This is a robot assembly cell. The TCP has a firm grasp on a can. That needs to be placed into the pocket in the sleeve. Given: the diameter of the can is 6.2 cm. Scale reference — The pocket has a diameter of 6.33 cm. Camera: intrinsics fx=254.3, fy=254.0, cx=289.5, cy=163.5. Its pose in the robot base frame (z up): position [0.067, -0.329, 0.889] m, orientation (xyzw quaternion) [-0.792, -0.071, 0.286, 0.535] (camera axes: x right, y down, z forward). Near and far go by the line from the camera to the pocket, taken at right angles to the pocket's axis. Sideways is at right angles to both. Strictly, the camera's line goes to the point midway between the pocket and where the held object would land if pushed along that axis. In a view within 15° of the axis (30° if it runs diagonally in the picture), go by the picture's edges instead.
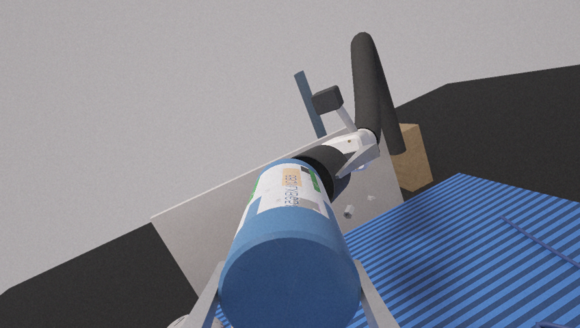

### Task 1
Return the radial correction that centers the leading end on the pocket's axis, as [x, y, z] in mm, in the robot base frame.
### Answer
[-5.8, -1.4, -7.7]

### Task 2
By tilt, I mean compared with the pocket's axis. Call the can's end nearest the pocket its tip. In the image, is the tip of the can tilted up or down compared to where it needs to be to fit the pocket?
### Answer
up

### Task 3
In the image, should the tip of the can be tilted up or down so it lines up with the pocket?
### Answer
down

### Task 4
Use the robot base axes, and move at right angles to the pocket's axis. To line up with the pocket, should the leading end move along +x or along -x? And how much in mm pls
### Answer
-x, 6 mm

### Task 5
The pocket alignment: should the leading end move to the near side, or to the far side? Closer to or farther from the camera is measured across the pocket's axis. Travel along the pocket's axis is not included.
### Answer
far side

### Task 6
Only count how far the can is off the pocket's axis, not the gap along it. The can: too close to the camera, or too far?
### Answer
Too close

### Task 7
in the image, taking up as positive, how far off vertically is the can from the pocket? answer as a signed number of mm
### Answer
+5 mm

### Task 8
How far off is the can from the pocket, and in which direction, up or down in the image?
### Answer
5 mm up

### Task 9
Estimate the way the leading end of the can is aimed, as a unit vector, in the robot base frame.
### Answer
[-0.47, 0.88, -0.03]

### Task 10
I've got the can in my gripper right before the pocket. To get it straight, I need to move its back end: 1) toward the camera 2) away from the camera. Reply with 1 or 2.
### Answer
2

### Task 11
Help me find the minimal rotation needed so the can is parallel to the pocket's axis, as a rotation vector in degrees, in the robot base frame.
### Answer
[-8, -5, -28]

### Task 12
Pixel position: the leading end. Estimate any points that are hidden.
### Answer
[288, 190]

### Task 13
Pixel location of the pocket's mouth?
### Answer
[305, 185]

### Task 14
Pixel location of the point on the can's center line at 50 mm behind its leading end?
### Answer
[289, 215]

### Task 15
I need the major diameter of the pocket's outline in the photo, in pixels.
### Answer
59 px

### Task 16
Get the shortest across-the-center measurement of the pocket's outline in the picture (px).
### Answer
50 px

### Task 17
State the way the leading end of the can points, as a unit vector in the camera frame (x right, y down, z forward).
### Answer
[-0.01, -0.25, 0.97]

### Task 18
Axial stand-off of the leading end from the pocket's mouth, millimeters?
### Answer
42 mm

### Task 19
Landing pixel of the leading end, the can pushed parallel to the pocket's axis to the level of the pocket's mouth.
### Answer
[308, 177]
